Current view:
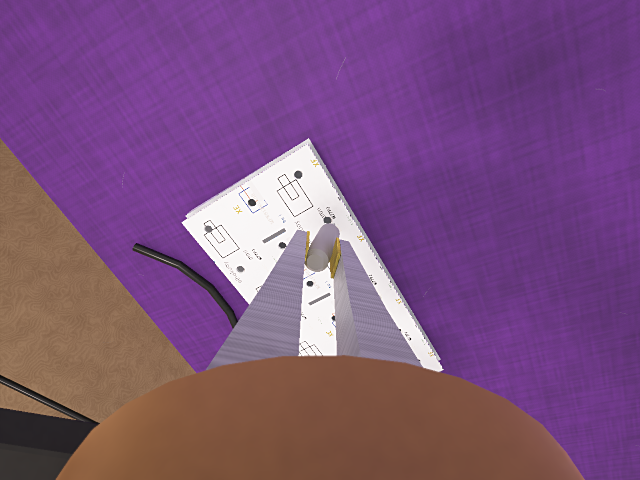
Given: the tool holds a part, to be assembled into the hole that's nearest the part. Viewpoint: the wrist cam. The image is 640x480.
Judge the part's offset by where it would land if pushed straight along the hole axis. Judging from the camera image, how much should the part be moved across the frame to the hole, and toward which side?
4.1 mm toward the left
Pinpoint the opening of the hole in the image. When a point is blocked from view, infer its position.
(327, 220)
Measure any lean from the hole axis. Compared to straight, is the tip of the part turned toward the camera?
No
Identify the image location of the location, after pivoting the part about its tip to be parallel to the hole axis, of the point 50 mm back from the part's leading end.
(338, 262)
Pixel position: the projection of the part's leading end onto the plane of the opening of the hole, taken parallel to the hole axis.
(334, 222)
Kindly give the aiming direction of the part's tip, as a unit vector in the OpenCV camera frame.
[0.19, -0.35, 0.92]
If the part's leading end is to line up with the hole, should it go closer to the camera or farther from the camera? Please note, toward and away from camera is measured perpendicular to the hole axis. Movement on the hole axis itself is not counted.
closer
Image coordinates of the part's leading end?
(334, 223)
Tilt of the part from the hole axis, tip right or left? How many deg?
right, 11°
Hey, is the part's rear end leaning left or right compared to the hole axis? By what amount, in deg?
left, 11°
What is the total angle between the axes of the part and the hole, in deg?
11°
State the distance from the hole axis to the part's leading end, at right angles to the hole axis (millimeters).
4.4 mm
